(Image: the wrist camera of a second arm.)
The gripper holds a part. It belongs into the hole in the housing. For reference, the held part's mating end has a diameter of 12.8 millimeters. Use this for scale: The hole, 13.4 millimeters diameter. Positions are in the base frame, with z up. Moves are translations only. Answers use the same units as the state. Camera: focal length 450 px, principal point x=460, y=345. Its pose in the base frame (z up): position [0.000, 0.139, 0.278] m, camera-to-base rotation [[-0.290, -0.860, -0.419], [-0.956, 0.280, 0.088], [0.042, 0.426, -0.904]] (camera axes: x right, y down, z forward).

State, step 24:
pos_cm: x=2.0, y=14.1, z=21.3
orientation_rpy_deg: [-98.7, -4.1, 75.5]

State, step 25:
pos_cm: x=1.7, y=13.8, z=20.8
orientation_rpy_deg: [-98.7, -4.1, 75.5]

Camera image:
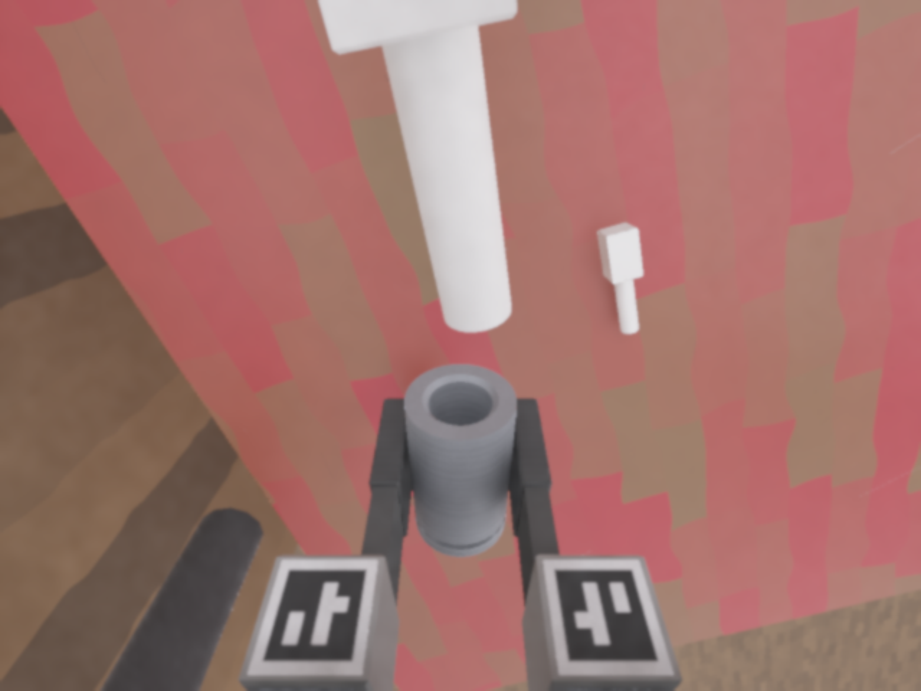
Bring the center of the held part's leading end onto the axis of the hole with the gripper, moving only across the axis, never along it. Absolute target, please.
x=1.7, y=14.2, z=21.2

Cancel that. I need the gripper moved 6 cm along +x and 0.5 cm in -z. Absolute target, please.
x=7.7, y=13.8, z=20.3

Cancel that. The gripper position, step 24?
x=2.0, y=14.1, z=21.3

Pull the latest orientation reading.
[-98.7, -4.1, 75.5]

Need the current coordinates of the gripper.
x=1.7, y=13.8, z=20.8
